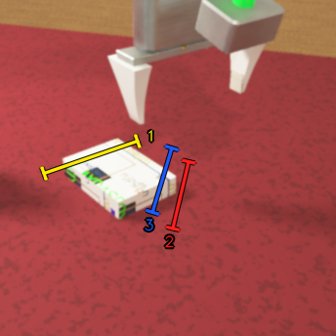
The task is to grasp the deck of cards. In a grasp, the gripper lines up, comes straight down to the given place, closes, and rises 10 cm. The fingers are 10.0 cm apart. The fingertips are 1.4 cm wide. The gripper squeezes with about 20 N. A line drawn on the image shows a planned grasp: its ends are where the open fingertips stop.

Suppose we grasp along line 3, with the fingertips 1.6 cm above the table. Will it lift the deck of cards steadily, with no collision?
No.
